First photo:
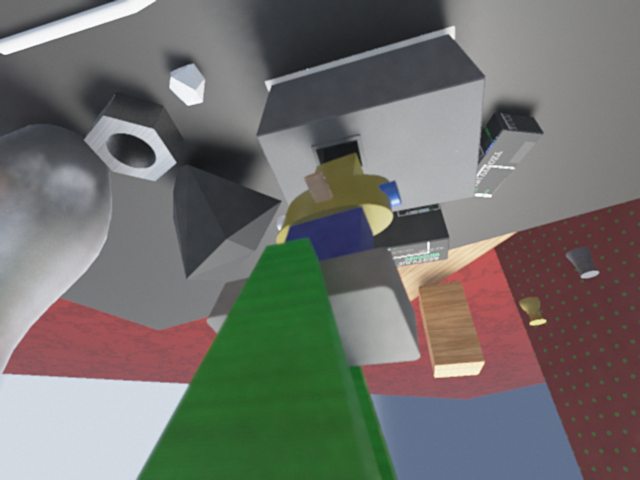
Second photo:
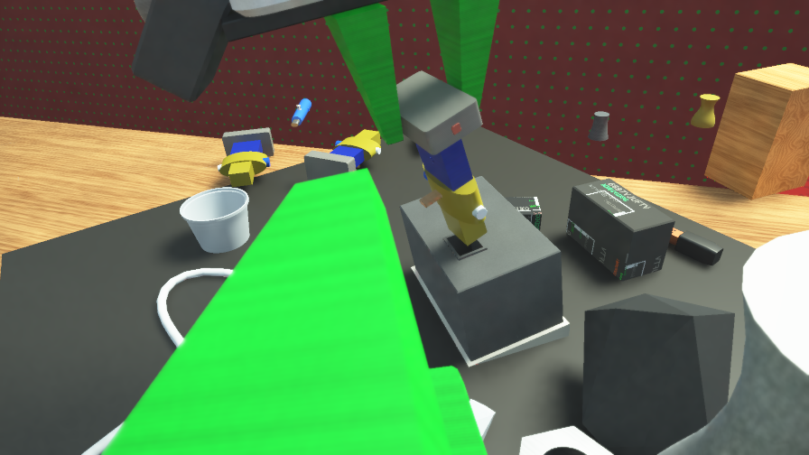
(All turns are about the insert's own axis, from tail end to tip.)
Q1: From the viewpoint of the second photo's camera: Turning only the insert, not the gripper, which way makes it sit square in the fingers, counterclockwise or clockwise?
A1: Clockwise

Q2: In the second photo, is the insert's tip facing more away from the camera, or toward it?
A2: Away
